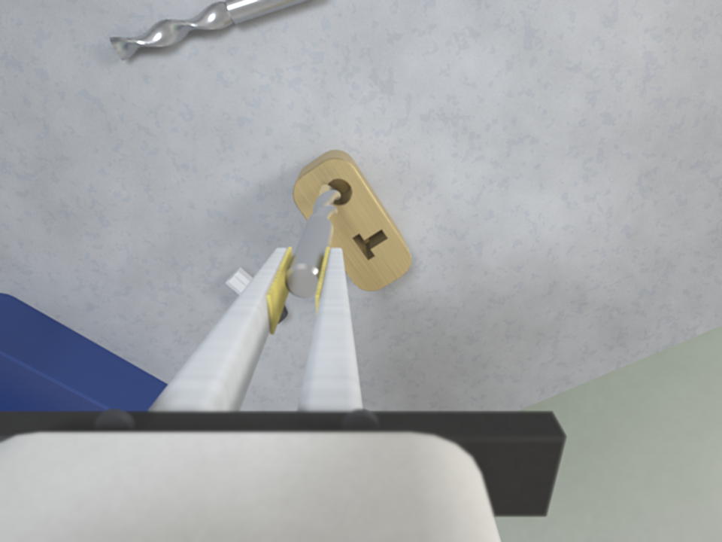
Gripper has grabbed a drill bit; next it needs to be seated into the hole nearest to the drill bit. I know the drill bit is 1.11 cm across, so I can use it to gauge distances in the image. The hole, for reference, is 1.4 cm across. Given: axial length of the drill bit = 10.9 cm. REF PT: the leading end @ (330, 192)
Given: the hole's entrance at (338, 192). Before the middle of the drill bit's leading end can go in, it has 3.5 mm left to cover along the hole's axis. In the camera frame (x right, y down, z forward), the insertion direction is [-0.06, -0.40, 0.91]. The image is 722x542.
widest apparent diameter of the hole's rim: 27 px
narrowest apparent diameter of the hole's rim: 26 px
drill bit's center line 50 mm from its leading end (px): (321, 221)
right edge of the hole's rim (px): (351, 192)
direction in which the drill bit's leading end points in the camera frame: [0.00, -0.40, 0.92]
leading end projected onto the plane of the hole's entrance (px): (330, 190)
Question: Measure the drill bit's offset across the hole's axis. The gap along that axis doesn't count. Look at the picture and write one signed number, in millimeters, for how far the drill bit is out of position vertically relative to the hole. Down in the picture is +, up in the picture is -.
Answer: -1.0 mm
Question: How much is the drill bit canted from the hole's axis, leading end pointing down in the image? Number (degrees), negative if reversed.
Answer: -0.1
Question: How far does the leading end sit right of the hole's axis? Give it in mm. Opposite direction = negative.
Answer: -4.1
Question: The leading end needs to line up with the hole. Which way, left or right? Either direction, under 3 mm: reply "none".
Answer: right
